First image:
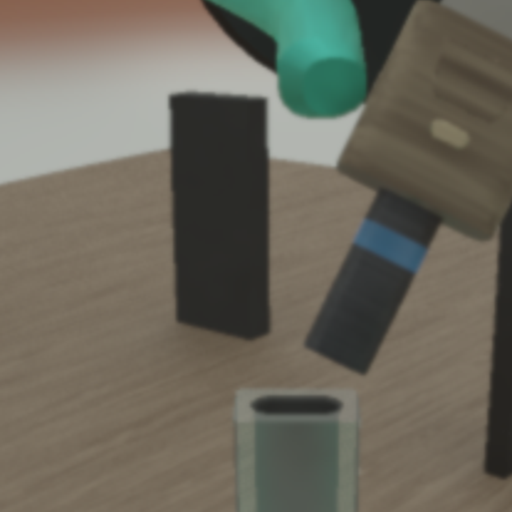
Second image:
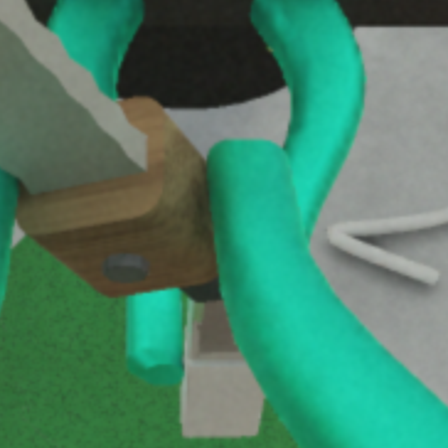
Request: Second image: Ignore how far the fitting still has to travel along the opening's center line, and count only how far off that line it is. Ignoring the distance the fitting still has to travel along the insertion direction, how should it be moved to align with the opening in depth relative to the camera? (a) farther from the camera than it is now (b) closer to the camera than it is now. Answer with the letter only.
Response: a
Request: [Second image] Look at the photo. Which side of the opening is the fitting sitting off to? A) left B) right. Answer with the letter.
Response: A
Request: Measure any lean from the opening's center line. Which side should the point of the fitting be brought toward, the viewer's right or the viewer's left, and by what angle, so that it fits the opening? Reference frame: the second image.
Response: The viewer's left, 23°
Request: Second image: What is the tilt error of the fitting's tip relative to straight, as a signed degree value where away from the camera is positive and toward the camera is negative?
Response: +19°
